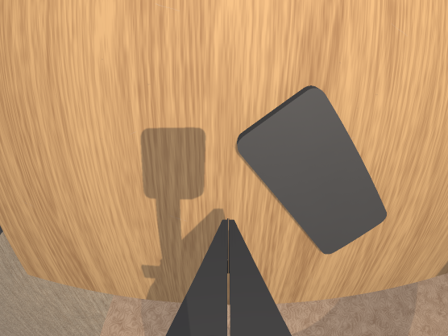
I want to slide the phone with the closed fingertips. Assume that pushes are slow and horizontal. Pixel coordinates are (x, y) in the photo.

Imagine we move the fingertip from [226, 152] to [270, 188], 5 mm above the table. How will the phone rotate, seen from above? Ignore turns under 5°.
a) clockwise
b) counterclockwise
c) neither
c
